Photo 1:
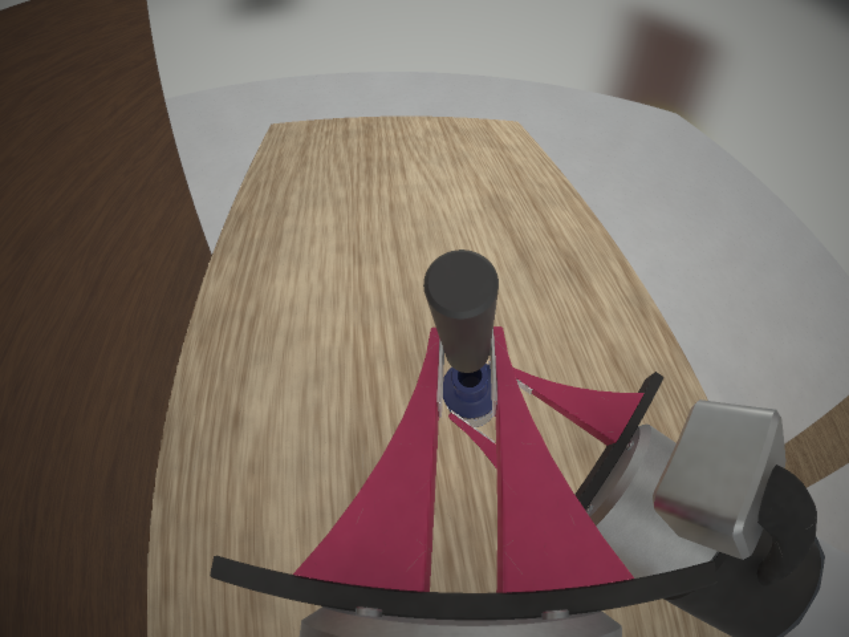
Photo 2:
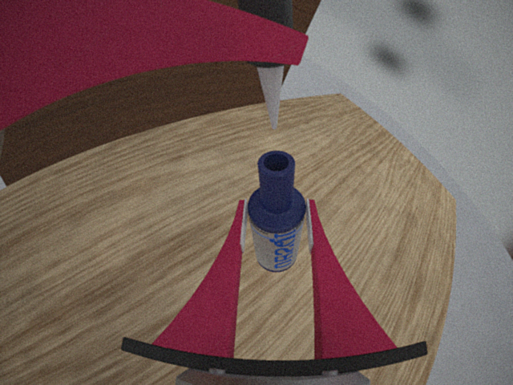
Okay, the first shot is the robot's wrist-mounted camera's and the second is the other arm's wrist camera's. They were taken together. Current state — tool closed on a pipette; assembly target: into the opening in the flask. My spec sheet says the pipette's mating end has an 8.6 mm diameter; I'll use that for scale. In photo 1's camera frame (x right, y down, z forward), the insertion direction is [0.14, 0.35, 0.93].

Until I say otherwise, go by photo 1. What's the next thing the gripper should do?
Swing the pipette's rear end 2° up in the image, pivoting on its tip. Shift the pipette 1 mm up in the image. Then guide it straight in.
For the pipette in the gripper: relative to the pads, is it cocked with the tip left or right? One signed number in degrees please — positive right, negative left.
+1
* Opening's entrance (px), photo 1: (469, 375)
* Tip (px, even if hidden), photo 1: (468, 367)
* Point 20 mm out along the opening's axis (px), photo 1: (468, 364)
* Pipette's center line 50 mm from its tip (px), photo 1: (465, 329)
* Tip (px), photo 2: (274, 127)
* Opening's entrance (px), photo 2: (276, 162)
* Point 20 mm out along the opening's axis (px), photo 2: (275, 122)
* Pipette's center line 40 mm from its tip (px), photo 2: (266, 15)
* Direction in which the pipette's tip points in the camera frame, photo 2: [0.10, 0.60, 0.79]
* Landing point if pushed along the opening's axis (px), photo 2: (275, 163)
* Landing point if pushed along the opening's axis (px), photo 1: (470, 377)
